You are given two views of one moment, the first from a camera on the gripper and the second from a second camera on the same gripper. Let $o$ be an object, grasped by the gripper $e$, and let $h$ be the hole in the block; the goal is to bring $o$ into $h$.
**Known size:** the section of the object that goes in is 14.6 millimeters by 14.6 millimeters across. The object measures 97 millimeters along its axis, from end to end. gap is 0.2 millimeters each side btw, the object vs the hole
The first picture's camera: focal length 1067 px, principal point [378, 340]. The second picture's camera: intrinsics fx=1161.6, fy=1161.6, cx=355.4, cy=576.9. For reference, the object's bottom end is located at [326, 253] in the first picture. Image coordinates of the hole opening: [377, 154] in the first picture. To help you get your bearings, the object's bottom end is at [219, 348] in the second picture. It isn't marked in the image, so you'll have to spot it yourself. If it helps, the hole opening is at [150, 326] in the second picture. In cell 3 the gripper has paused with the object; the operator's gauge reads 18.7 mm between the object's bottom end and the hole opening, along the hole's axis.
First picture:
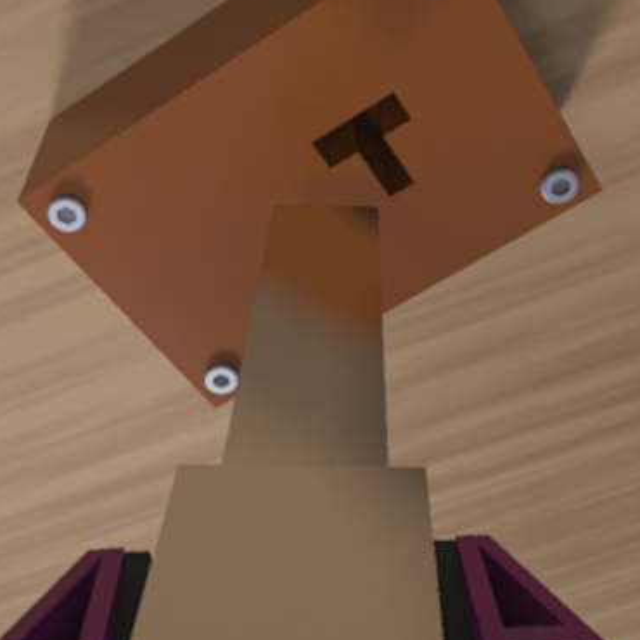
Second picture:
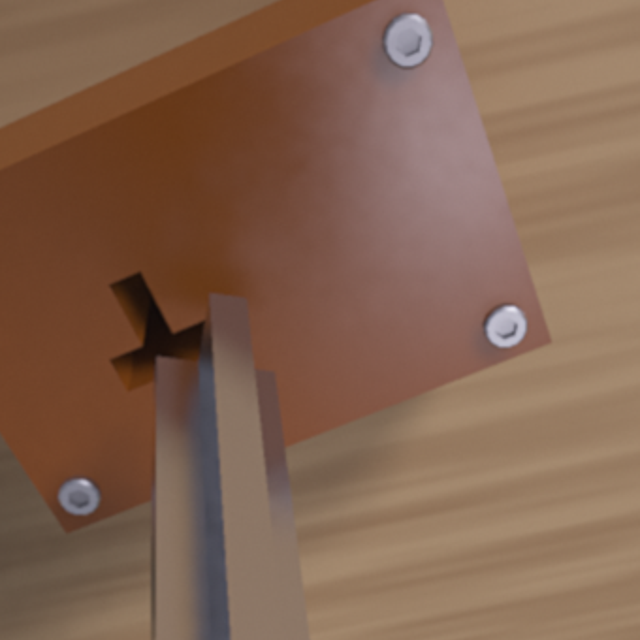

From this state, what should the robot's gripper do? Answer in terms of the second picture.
Swing the object's tail end 4° left and 8° towards the camera, pivoting on its tip. Turn it 34° counterclockwise, as seen from its tail end. Shift the object 9.0 mm left and 6.3 mm away from the camera. Then push it straight in.
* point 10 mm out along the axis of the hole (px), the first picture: [383, 184]
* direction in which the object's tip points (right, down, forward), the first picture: [-0.01, -0.47, 0.88]
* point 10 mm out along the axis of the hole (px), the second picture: [145, 356]
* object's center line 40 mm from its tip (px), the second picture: [234, 569]
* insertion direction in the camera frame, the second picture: [-0.08, -0.57, 0.82]
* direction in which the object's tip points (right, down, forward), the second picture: [-0.12, -0.68, 0.73]
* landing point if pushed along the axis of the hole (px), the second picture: [221, 292]
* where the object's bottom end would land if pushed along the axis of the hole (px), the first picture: [320, 192]

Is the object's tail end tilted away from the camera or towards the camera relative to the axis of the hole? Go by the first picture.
towards

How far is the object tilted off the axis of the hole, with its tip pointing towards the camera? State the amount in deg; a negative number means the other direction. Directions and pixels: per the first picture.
-8
